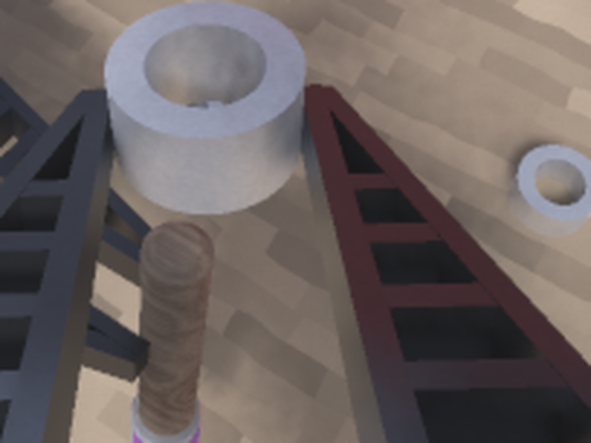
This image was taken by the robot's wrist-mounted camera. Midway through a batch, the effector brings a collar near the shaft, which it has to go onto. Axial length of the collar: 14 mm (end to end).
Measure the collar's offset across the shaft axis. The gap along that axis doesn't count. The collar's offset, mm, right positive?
3 mm

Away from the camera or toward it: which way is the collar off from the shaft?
away

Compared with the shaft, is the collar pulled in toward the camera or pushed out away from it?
Pushed out

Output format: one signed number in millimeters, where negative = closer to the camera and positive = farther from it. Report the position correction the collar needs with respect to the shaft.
-1

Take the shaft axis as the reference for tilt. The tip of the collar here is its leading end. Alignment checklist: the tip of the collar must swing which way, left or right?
left

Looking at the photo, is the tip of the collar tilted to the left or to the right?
To the right.
